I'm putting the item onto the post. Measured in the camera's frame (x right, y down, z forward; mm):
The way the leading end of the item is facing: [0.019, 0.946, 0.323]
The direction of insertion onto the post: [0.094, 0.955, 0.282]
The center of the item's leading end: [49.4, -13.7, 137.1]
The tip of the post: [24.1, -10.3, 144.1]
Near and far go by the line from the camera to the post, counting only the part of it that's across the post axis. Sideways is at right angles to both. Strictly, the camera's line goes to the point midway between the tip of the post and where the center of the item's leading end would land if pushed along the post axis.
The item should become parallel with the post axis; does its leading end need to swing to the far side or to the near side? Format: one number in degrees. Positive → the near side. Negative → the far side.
1
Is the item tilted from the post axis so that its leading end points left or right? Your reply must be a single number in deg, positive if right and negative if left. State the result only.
-5
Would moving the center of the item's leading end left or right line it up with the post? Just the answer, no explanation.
left
